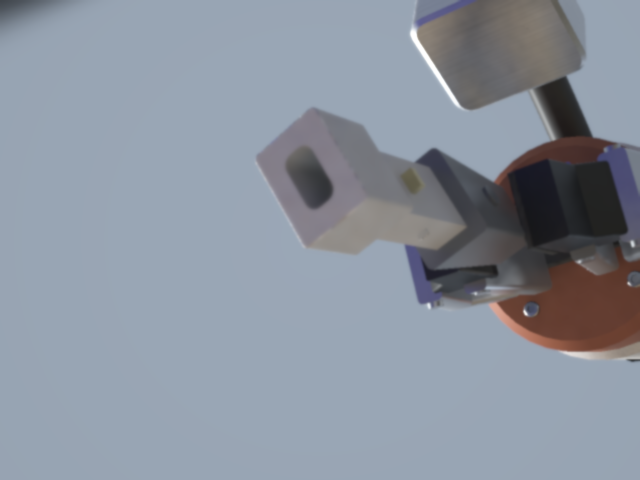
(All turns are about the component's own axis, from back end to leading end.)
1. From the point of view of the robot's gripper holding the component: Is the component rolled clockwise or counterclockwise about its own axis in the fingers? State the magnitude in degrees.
Clockwise, 19°
